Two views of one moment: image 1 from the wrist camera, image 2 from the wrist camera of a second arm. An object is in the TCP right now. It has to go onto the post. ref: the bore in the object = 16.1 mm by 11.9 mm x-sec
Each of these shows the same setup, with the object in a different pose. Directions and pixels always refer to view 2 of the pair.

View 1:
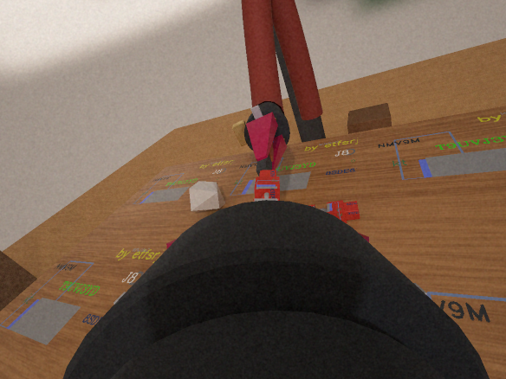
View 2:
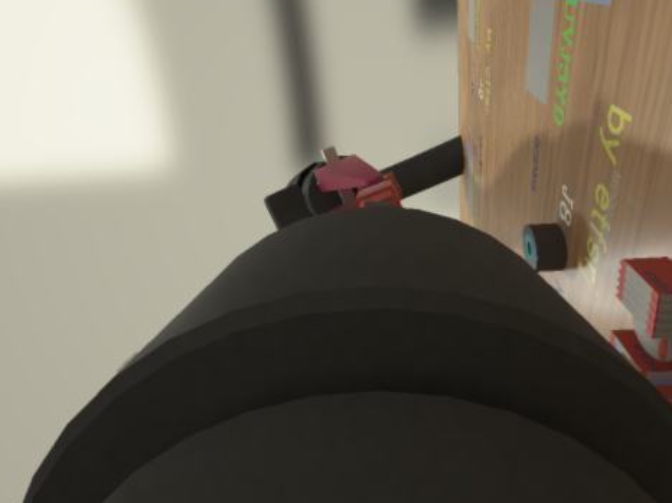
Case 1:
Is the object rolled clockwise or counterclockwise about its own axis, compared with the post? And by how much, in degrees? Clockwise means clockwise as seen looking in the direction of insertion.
clockwise, 22°

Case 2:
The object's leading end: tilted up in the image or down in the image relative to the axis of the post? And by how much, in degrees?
down, 1°

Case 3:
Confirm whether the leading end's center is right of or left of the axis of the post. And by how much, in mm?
right, 0.6 mm

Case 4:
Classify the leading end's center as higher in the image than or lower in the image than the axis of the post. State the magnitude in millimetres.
lower, 4.7 mm

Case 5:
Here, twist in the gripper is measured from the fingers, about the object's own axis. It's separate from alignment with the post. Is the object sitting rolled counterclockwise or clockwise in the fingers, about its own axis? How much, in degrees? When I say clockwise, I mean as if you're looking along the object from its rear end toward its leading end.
0°
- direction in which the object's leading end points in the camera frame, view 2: [0.00, 0.15, -0.99]

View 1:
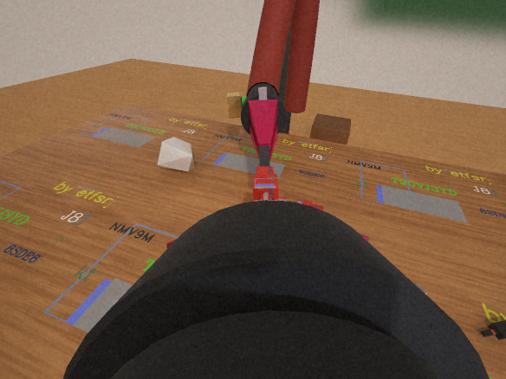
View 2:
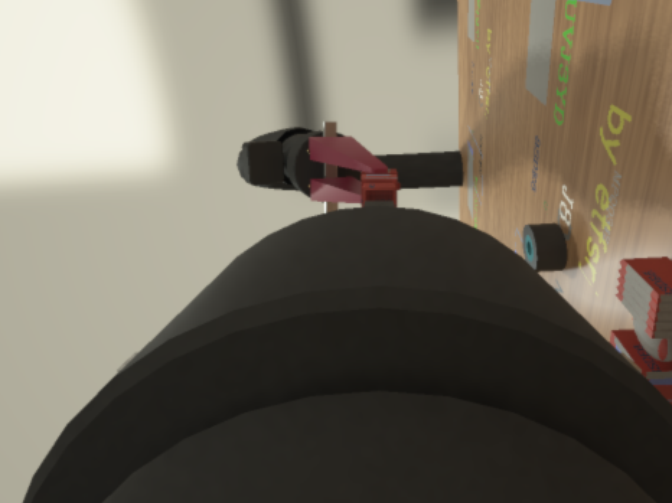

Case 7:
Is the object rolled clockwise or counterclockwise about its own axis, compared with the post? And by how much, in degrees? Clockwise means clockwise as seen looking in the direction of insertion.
0°

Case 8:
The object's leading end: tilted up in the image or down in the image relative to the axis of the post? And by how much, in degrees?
0°

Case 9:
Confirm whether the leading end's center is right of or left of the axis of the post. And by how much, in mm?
0.0 mm

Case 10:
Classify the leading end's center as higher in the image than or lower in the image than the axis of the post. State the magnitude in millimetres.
0.0 mm

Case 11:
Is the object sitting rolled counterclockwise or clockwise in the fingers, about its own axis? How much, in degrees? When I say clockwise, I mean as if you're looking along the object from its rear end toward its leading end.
0°
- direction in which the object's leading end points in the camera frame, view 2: [0.00, 0.14, -0.99]

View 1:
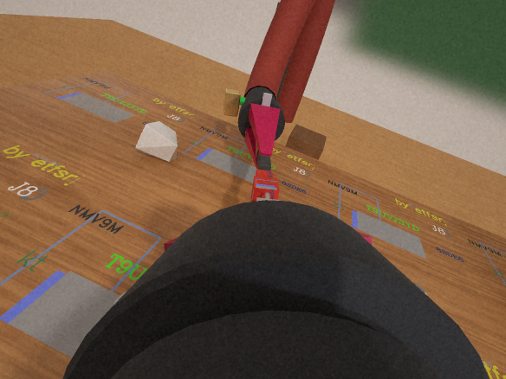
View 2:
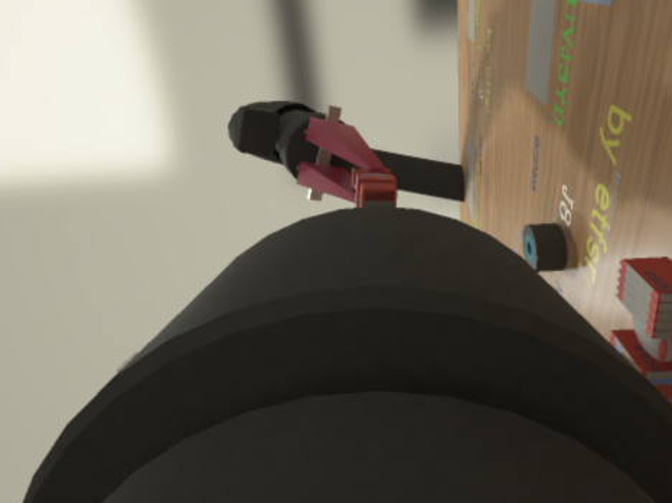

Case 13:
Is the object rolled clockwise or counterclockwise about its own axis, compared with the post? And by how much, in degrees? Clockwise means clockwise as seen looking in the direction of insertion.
counterclockwise, 3°

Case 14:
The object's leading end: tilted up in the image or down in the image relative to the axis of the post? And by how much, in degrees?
down, 1°

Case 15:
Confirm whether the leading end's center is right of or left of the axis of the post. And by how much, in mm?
left, 0.1 mm

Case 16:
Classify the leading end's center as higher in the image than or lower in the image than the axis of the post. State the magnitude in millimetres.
higher, 2.0 mm

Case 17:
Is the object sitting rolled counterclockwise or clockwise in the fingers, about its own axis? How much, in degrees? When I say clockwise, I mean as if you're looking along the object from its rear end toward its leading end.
clockwise, 11°
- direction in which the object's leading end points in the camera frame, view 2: [0.09, 0.15, -0.99]

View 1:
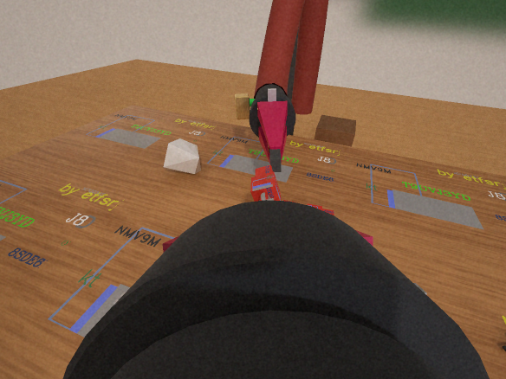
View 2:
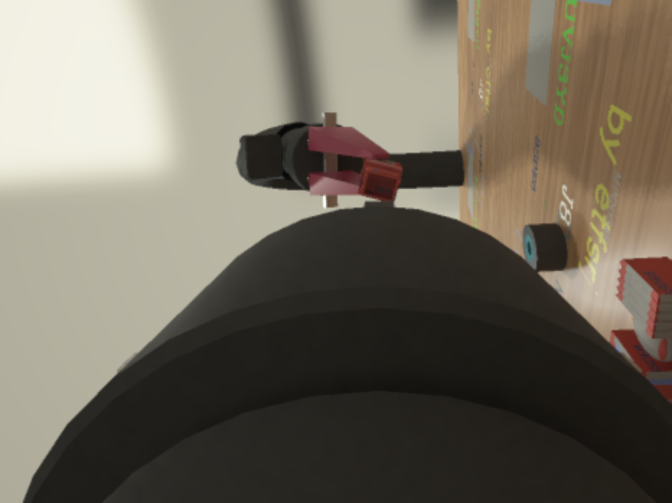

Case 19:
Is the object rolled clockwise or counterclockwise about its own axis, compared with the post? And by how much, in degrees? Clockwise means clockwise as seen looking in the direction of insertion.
counterclockwise, 14°

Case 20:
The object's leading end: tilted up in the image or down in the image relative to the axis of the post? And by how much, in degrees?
up, 1°

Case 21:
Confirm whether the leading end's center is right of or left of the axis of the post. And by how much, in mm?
right, 0.4 mm

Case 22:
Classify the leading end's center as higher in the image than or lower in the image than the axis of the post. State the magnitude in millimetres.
higher, 10.1 mm

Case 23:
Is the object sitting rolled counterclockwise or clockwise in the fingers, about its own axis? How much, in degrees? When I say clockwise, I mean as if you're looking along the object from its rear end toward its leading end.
counterclockwise, 14°
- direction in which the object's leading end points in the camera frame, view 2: [0.00, 0.12, -0.99]

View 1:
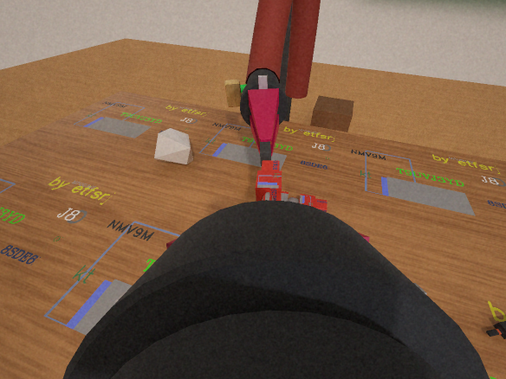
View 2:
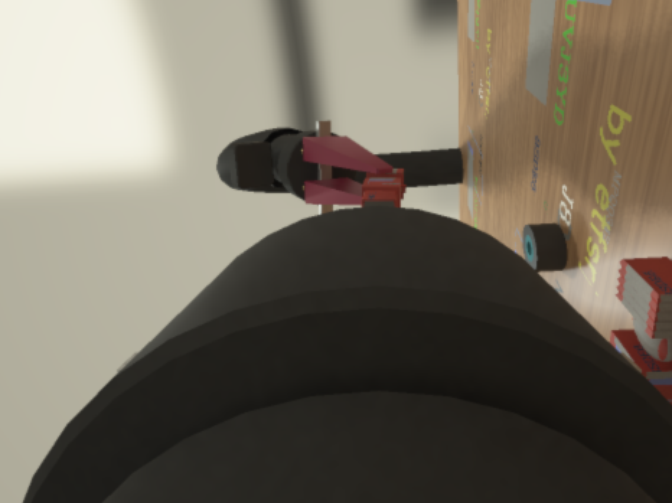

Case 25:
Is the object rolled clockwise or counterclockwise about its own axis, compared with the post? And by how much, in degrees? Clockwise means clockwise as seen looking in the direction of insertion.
clockwise, 1°

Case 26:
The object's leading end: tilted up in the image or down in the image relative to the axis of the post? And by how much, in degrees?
down, 5°

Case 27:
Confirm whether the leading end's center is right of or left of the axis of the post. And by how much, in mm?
left, 0.2 mm

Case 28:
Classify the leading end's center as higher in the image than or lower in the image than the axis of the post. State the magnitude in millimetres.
lower, 4.3 mm

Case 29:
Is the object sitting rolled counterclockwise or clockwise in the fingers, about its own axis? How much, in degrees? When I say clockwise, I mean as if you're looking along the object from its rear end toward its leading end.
0°
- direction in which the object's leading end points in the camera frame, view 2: [-0.07, 0.23, -0.97]

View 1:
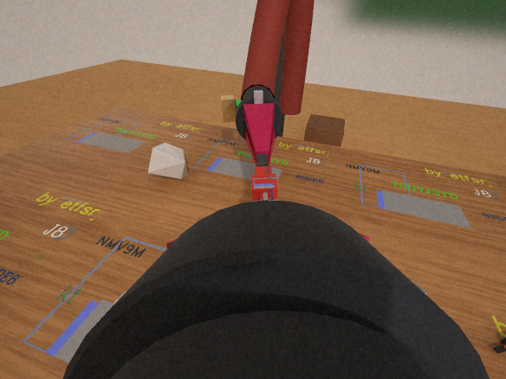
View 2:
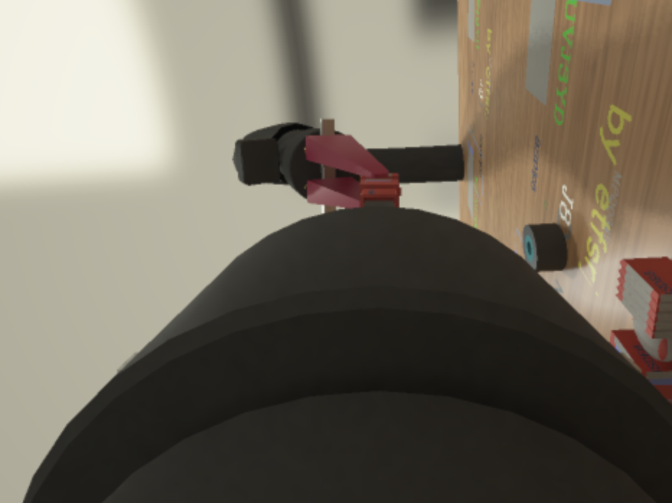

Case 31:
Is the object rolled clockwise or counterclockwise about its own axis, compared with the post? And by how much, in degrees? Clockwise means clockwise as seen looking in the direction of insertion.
0°

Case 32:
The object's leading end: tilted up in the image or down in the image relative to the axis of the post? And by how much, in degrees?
0°

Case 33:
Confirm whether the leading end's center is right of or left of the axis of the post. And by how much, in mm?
0.0 mm

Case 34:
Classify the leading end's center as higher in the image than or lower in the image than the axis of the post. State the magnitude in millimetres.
lower, 0.1 mm

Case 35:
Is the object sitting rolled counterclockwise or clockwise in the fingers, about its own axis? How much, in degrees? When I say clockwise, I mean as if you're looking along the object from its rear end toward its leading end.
0°
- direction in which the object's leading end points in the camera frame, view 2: [-0.01, 0.13, -0.99]
